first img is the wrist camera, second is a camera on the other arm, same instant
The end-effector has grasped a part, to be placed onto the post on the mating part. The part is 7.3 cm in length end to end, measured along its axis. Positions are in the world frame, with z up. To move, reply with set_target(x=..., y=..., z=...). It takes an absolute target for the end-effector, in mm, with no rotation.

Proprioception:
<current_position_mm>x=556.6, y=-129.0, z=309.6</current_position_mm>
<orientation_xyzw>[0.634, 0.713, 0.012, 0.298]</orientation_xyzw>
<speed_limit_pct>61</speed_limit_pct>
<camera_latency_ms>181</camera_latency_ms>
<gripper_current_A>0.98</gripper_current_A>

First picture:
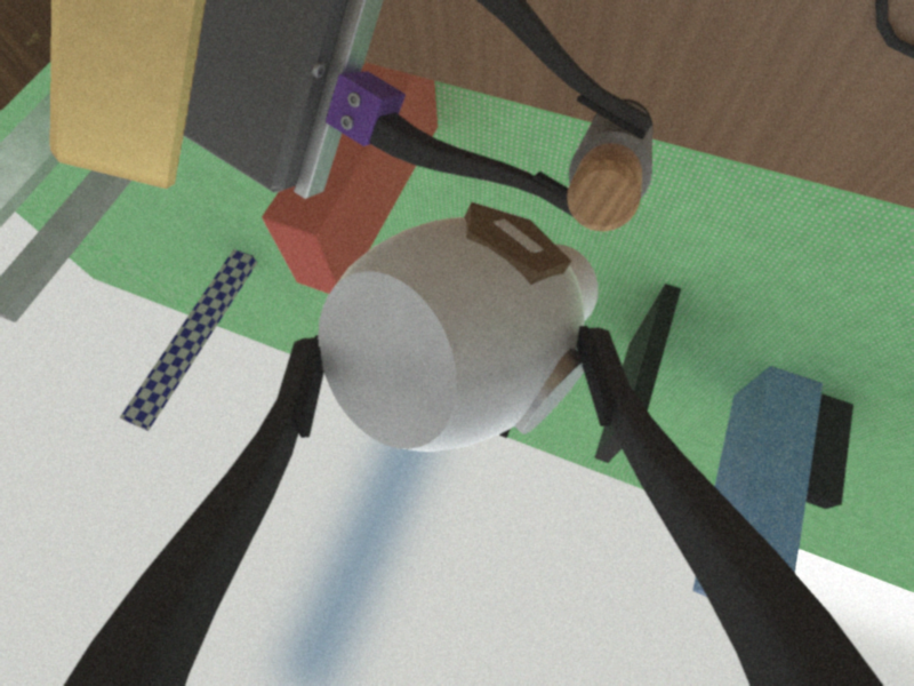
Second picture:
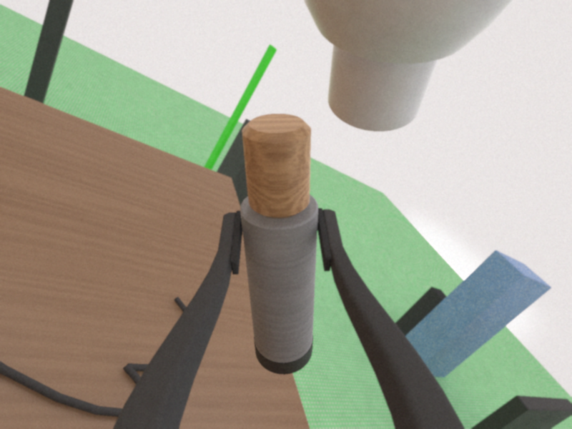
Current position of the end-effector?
x=556.6, y=-129.0, z=309.6
